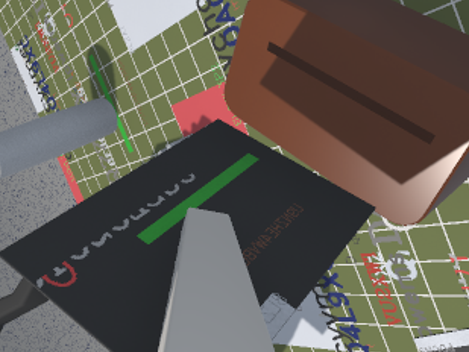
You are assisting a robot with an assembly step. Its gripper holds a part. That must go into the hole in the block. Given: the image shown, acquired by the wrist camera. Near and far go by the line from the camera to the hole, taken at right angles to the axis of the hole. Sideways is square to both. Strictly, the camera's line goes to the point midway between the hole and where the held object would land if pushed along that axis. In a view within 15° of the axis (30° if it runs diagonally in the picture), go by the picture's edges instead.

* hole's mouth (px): (343, 88)
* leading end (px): (291, 160)
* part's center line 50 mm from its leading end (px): (196, 242)
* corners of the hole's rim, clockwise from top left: (269, 41), (435, 135), (430, 144), (266, 50)
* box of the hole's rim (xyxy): [266, 41, 435, 144]
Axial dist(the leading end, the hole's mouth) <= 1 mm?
no
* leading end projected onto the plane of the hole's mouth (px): (317, 145)
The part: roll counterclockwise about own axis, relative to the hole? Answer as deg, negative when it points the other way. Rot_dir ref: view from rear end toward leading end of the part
0
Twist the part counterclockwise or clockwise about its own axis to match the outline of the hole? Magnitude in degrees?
0°
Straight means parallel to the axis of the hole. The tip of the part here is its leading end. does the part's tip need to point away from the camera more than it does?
no
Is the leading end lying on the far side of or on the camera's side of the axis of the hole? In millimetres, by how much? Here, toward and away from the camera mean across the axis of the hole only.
far side, 18.0 mm
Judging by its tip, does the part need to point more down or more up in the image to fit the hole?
down
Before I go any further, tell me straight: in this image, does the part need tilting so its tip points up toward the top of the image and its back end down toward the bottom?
No
